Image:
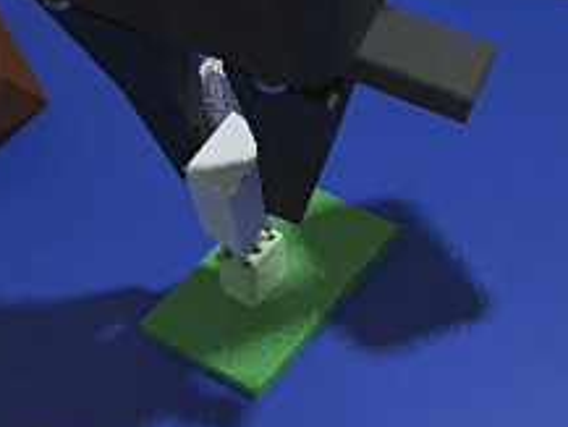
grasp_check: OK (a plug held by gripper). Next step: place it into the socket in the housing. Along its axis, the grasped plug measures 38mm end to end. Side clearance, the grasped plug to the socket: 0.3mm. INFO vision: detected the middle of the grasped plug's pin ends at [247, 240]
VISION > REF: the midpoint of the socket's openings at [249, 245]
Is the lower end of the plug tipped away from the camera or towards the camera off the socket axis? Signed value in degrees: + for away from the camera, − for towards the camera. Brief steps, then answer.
Lower end at [247, 240]
30 mm back along its center line: [234, 174]
If it were straight, that would be at [227, 140]
The difference has a component of 29.0 px towards the camera
At about 3.22 px/mm, that's 29.0 / 3.22 = 9.0 mm
Its upper end leans asin(9.0 / 30) = 17° that way, so its lower end points away from the camera
Answer: 17

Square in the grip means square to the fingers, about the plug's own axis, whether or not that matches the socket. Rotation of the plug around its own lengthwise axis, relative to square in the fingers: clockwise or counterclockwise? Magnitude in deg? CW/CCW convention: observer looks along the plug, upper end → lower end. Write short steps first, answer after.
Across its lower end, its midline runs from [233, 258] to [261, 222]
Square in the fingers, that would run from [237, 260] to [257, 220]
So it's rolled about 11° clockwise
Answer: 11 degrees clockwise
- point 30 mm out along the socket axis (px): [229, 147]
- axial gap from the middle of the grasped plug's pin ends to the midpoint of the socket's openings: 2.0 mm
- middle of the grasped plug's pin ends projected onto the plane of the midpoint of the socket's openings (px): [248, 246]
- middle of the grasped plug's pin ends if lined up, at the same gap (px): [247, 239]
